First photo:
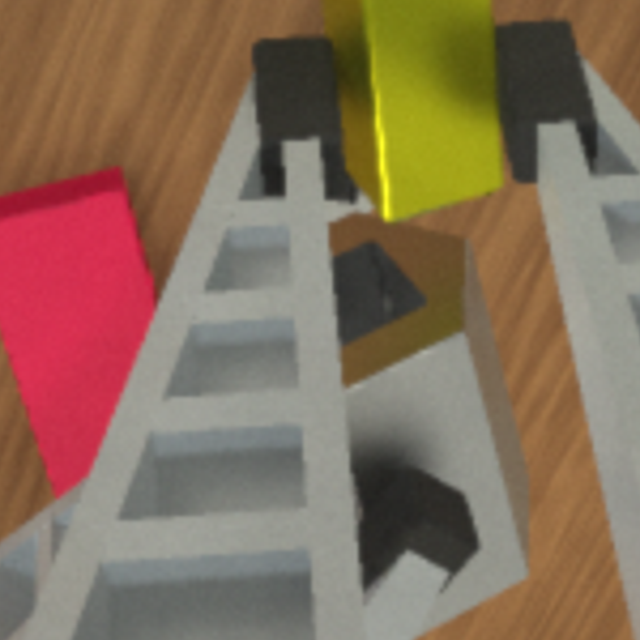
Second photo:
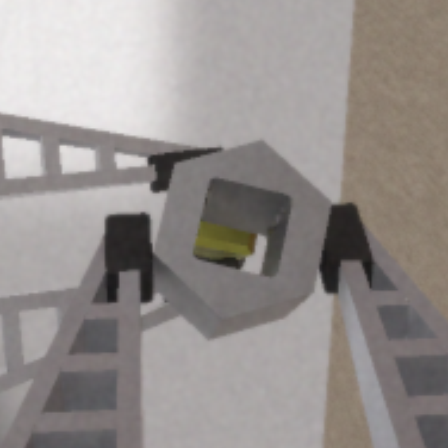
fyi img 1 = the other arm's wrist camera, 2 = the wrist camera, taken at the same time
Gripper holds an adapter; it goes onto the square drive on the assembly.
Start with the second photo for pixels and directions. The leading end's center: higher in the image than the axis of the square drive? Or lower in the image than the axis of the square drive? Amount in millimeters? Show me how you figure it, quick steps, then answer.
Leading end at (225, 262), square drive at (228, 217)
Gap along the axis ≈ 10.3 mm
Pushed straight on, it lands at (219, 264)
Its miss has a component of 47.5 px toward the bottom of the picture
Scale that way ≈ 5.24 px/mm
Offset = 47.5 / 5.24 = 9.1 mm
Answer: 9.1 mm lower
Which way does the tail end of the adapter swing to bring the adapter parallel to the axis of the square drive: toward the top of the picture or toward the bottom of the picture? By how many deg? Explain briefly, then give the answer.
Leading end at (225, 262)
30 mm back along its center line: (242, 228)
If it were straight, that would be at (246, 255)
The difference has a component of 27.4 px toward the top of the picture
At about 6.6 px/mm, that's 27.4 / 6.6 = 4.2 mm
Its tail end leans asin(4.2 / 30) = 8° that way, so its leading end points toward the bottom of the picture
Answer: 8° down
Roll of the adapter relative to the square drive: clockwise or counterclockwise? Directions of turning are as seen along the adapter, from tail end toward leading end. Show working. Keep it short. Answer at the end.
Across its leading end, its midline runs from (159, 246) to (292, 279)
Matched to the square drive, that would run from (158, 250) to (292, 275)
So it's rolled about 3° clockwise
Answer: clockwise
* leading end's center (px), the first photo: (342, 297)
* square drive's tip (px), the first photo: (421, 183)
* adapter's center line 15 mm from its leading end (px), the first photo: (376, 414)
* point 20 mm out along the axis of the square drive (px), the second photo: (240, 208)
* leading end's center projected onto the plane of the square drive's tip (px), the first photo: (333, 210)
